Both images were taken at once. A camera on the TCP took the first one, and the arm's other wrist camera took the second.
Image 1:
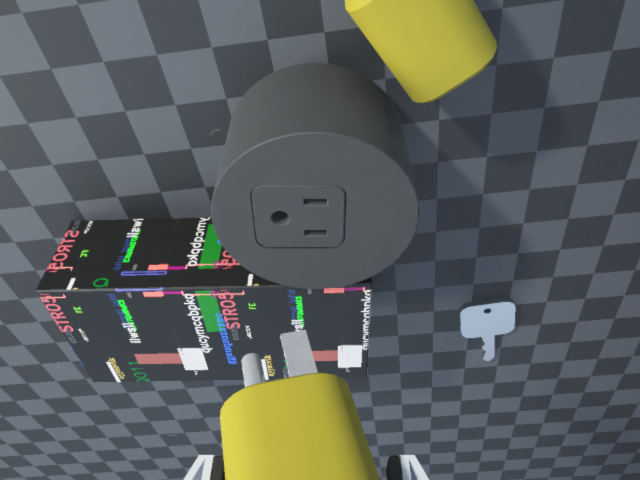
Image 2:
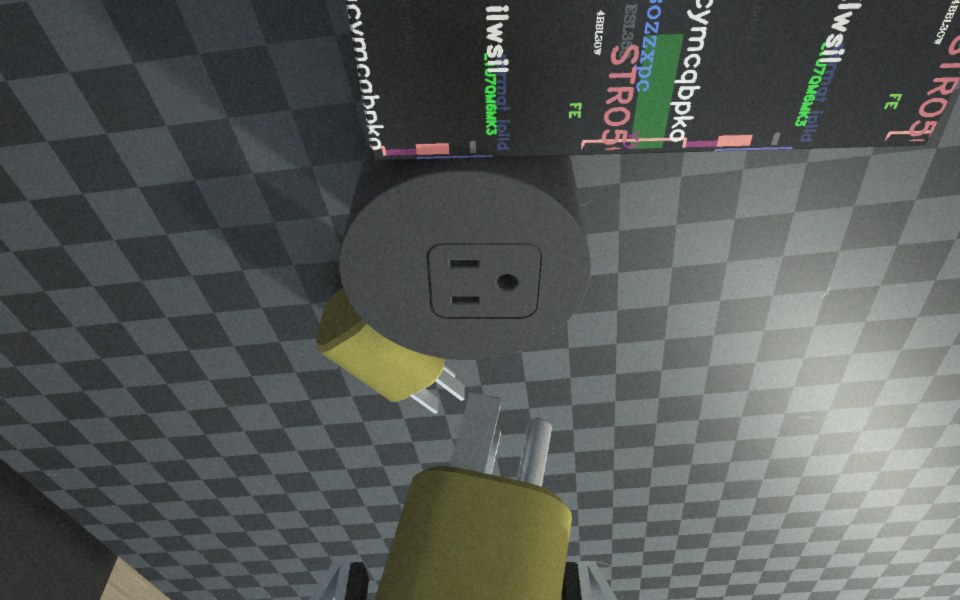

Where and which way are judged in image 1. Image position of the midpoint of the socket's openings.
(299, 218)

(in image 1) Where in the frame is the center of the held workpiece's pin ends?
(274, 353)

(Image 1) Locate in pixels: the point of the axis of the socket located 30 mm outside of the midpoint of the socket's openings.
(296, 292)

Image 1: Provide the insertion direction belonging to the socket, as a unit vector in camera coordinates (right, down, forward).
[0.00, -0.69, 0.72]

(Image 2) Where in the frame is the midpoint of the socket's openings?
(484, 282)

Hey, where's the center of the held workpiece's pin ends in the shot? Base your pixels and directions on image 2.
(511, 417)

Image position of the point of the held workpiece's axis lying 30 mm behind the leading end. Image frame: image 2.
(477, 570)

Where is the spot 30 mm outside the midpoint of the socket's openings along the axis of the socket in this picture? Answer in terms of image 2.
(484, 372)

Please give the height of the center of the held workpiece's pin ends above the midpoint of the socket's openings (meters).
0.0458 m

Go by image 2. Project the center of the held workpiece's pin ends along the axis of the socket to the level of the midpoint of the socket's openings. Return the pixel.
(504, 267)

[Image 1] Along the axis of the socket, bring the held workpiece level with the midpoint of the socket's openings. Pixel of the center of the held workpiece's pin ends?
(283, 230)

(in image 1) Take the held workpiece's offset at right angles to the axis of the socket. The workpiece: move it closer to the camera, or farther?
Closer

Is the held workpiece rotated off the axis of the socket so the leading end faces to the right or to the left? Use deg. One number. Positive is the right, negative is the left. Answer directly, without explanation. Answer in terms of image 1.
-12.3

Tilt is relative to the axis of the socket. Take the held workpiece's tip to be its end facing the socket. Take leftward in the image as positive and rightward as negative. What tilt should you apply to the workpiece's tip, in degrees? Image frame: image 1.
-12.3°

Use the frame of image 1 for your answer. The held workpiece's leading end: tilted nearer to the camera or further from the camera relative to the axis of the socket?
Further

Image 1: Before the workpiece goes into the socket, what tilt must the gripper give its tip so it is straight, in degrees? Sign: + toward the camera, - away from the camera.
+8.5°

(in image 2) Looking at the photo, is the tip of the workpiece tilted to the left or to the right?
To the right.

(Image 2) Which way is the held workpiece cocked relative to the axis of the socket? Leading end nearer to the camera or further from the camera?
Nearer

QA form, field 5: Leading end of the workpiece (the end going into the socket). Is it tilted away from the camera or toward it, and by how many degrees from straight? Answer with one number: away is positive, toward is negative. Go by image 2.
-7.0°
